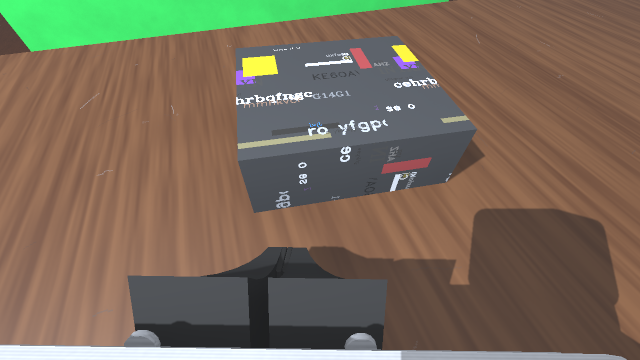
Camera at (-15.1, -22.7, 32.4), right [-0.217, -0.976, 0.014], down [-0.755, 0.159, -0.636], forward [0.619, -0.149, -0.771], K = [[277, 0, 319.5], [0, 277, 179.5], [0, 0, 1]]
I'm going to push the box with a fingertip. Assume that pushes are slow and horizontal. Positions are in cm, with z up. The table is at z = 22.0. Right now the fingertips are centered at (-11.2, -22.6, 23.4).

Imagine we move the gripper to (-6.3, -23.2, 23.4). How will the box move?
It slides, and turns clockwise by about 15° (seen from above).

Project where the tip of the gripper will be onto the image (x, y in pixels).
(284, 157)

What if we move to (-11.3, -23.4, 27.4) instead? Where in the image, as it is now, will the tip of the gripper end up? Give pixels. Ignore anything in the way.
(308, 189)

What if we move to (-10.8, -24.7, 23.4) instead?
(342, 239)

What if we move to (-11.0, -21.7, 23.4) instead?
(259, 262)

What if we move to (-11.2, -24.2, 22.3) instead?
(332, 267)
